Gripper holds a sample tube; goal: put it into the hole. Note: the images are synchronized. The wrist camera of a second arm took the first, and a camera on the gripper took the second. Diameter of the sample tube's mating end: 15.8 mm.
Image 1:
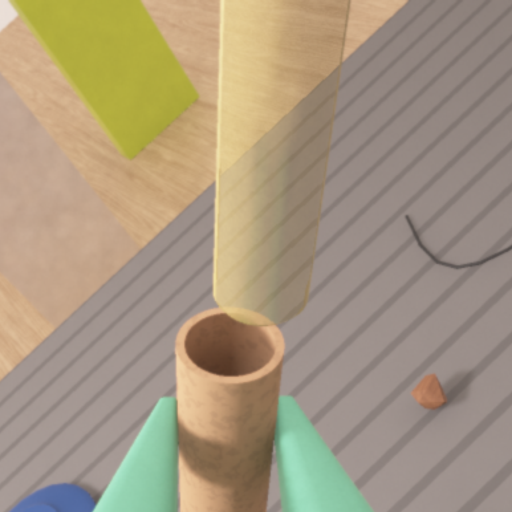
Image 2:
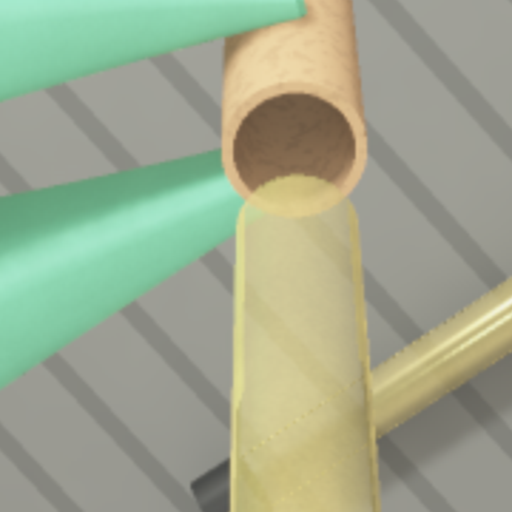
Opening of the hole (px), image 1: (230, 343)
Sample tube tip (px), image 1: (260, 296)
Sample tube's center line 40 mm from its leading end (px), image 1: (280, 63)
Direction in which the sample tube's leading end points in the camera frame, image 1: [0.00, 0.66, 0.75]
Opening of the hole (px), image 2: (294, 151)
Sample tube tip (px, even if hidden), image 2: (297, 227)
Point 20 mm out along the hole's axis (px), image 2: (297, 226)
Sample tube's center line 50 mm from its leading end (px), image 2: (303, 459)
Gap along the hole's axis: 11.6 mm
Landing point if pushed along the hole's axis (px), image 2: (295, 184)
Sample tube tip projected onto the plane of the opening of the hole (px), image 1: (256, 346)

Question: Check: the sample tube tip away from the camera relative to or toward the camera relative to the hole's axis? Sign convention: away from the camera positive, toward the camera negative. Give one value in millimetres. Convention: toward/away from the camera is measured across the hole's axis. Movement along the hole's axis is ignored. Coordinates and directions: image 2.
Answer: 4.8

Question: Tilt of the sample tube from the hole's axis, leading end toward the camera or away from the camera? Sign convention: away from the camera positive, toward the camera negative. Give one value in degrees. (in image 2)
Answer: 0

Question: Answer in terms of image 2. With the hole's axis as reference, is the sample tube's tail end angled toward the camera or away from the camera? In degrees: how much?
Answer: 0 degrees

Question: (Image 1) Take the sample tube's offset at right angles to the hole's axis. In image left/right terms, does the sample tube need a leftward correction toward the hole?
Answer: Yes

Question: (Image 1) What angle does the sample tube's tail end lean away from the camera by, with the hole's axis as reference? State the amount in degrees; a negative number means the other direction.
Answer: 0
